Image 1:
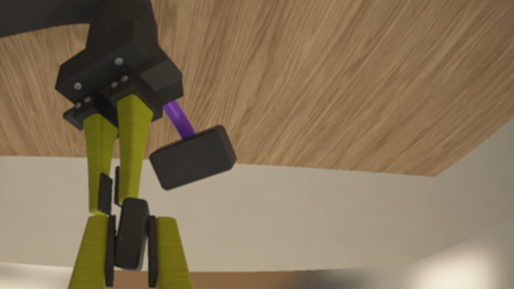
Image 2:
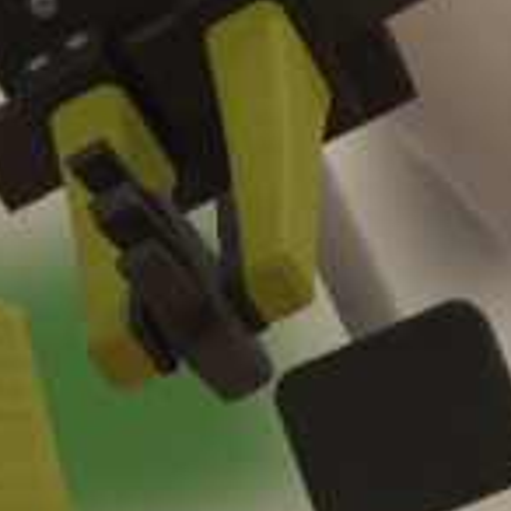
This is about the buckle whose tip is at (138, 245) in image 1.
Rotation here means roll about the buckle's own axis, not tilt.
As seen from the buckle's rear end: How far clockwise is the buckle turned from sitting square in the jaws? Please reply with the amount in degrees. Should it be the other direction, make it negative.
8.2

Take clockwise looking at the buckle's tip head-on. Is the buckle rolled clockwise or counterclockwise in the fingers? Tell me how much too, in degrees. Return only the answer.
8.2° counterclockwise
